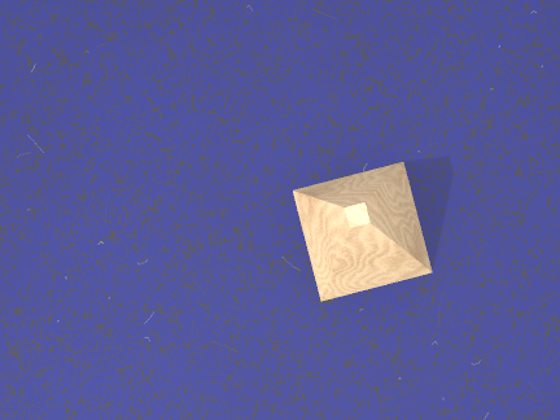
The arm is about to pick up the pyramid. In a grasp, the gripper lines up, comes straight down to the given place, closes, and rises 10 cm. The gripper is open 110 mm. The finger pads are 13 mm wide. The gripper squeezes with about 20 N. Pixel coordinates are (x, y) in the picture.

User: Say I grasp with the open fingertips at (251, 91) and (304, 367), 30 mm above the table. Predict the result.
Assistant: The fingers miss it, and close on air.
